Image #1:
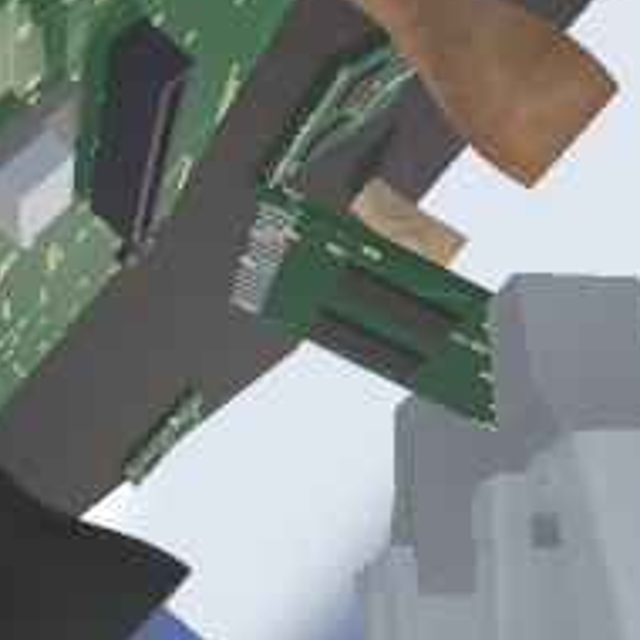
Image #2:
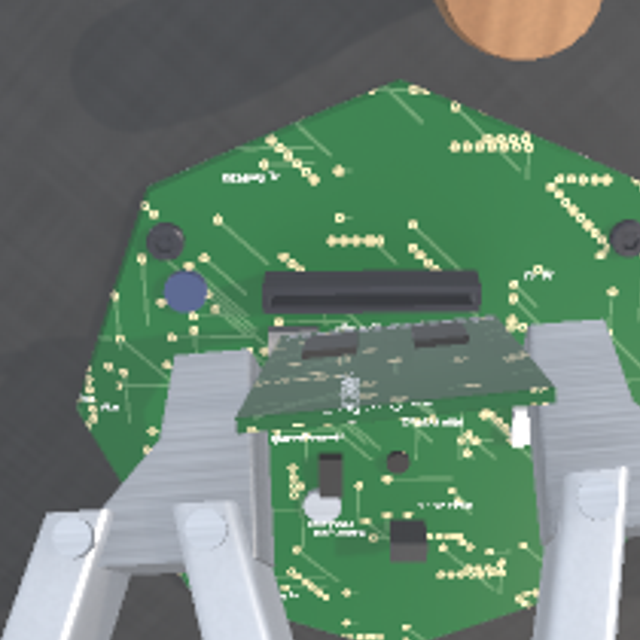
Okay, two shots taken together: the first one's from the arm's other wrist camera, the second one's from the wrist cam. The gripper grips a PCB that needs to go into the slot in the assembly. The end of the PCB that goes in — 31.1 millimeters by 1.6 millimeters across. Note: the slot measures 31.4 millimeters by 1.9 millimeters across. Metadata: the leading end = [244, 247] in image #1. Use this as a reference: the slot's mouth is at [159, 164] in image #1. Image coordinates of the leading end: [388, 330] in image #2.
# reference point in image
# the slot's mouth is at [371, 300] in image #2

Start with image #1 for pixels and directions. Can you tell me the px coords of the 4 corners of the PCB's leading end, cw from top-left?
[268, 179], [232, 289], [226, 301], [260, 193]
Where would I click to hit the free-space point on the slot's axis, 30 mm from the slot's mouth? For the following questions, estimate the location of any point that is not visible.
[376, 357]
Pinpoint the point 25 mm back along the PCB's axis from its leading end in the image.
[460, 353]
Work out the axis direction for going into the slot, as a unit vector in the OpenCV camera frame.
[-0.75, -0.66, -0.04]
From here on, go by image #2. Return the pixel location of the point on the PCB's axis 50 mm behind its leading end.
[395, 406]
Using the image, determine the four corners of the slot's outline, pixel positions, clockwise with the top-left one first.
[269, 295], [473, 293], [473, 305], [270, 307]
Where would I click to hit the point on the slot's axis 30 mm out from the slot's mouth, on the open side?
[376, 392]
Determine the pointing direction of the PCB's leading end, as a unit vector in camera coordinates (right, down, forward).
[0.01, -0.18, 0.98]
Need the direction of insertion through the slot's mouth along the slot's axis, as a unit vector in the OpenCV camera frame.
[-0.01, -0.45, 0.89]
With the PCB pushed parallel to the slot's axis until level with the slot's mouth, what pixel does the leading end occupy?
[385, 297]
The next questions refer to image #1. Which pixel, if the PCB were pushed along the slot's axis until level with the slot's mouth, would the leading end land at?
[160, 172]
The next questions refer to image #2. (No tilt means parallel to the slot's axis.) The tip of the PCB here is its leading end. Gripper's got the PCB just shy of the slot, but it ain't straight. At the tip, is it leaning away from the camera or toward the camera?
Away
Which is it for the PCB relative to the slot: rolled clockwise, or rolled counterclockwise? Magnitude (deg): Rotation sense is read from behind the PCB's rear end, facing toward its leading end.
Counterclockwise, 5.3°
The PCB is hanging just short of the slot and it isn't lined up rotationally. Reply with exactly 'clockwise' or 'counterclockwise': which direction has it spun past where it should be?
counterclockwise
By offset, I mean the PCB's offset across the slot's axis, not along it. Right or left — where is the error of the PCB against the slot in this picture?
Right
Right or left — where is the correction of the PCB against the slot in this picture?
Left
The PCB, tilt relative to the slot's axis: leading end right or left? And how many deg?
Right, 0.1°
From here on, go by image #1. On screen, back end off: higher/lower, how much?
Higher, 15.3°
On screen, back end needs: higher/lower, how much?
Lower, 15.3°
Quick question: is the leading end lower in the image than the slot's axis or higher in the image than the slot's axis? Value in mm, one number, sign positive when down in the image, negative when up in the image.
0.5
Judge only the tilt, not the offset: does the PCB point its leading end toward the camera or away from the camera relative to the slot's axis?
Toward
